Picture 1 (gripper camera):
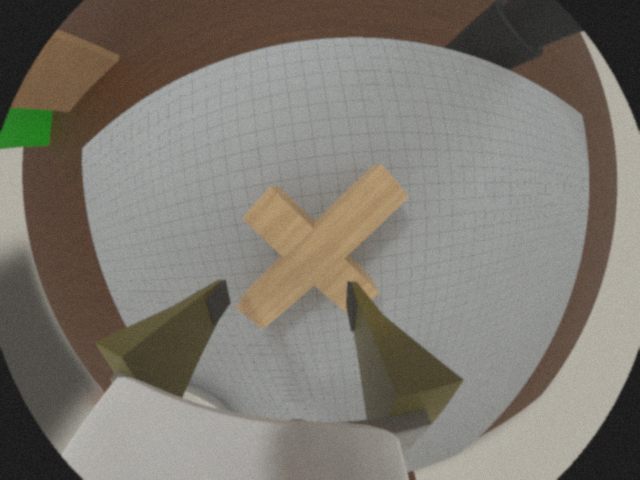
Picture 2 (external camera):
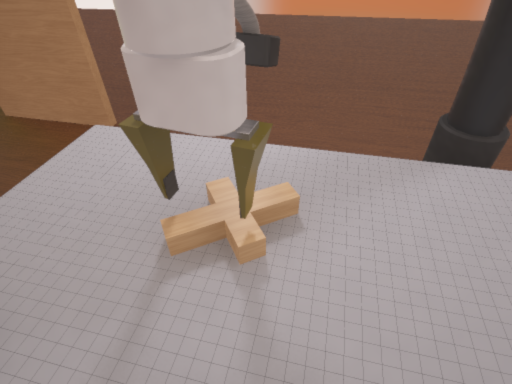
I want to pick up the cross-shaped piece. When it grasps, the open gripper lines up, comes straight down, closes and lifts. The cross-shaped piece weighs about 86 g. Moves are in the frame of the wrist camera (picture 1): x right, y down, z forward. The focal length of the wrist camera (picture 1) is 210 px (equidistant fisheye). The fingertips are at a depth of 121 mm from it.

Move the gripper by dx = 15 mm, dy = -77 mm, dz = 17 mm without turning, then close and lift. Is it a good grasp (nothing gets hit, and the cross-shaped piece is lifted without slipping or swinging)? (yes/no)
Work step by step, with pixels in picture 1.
Open fingertips: (259, 175) and (364, 173)
Their height above the table: 4 mm
Way in: a finger hits the cross-shaped piece at (374, 170).
Answer: no
